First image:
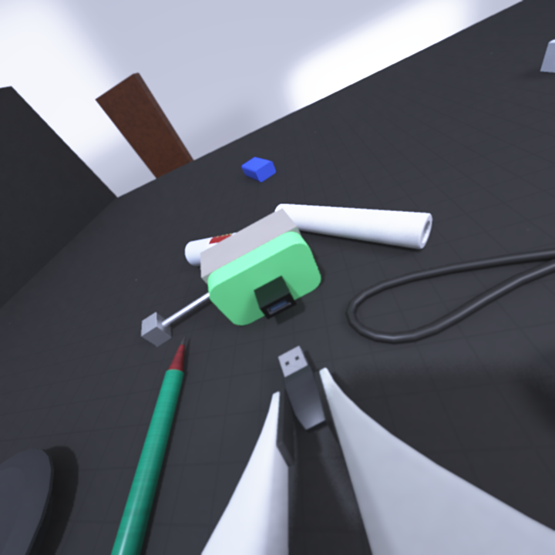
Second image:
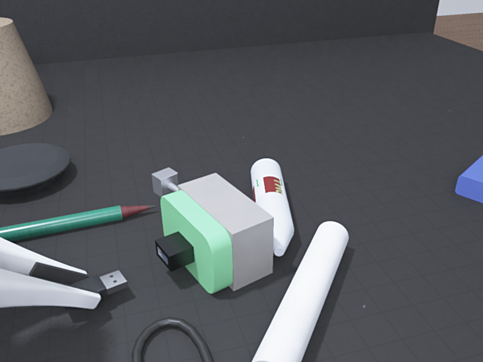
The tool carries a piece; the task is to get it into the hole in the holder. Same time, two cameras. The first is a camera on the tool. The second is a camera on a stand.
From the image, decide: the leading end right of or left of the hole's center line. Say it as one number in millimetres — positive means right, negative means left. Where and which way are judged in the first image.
-3

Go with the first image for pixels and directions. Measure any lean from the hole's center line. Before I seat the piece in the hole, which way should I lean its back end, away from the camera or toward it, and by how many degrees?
Away from the camera, by 3 degrees.

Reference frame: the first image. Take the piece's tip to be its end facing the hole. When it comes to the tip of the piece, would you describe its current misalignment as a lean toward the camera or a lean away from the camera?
Away

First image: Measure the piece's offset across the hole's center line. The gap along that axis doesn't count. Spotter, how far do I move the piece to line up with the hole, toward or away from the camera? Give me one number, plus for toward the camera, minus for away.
+9 mm

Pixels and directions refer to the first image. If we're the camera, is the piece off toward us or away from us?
away from us
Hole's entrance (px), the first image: (278, 306)
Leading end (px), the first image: (290, 353)
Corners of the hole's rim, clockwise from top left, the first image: (266, 309), (287, 298), (290, 303), (270, 314)
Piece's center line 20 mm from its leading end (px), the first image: (304, 391)
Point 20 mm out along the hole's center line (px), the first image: (290, 335)
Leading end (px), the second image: (123, 278)
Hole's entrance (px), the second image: (162, 255)
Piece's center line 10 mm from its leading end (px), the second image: (106, 284)
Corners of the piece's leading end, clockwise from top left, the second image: (118, 269), (127, 281), (127, 287), (119, 275)
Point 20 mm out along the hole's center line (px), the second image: (129, 268)
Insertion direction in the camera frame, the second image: [0.83, -0.29, 0.48]
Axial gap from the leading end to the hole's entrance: 23 mm
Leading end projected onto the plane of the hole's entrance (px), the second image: (160, 263)
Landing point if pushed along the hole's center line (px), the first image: (277, 318)

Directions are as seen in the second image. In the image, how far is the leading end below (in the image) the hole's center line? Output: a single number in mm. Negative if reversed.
4

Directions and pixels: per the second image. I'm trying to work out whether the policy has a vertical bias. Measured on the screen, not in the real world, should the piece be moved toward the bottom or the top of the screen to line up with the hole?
Top
